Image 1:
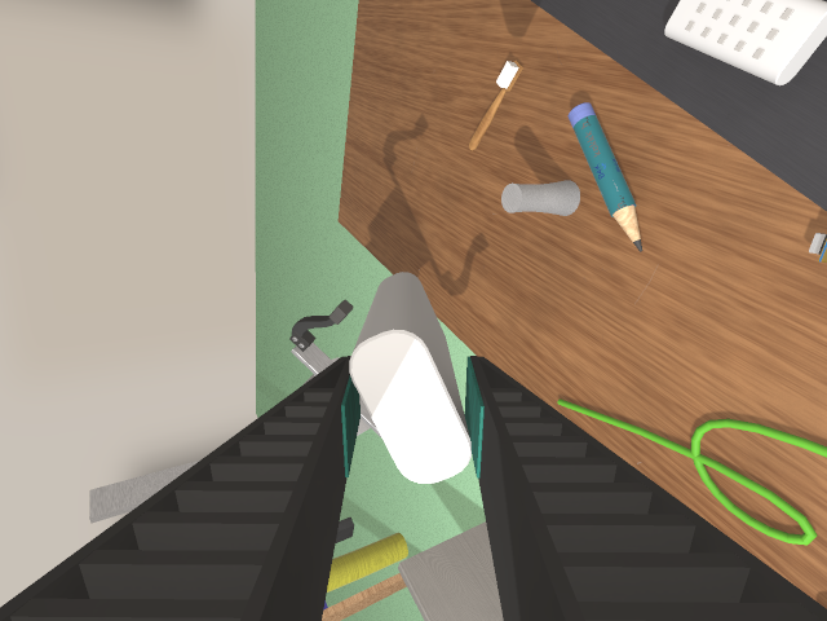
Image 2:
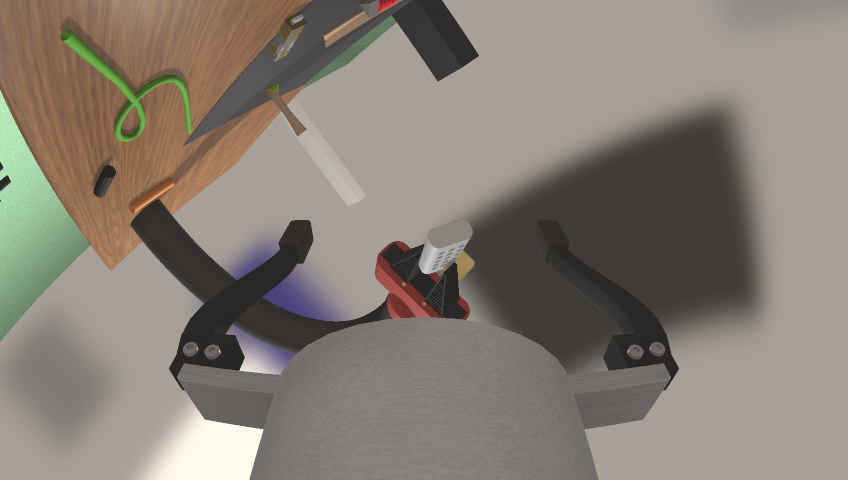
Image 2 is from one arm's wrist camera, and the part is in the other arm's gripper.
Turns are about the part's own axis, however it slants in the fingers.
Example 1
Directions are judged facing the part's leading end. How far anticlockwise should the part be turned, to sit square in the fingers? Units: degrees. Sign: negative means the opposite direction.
24

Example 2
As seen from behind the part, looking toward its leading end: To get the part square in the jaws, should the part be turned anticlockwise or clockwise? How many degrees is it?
Clockwise, 24°

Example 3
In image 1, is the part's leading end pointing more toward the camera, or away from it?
Away

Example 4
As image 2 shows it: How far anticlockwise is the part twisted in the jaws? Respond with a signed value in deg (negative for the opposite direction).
-24

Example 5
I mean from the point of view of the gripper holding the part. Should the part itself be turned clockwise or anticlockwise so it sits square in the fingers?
Clockwise
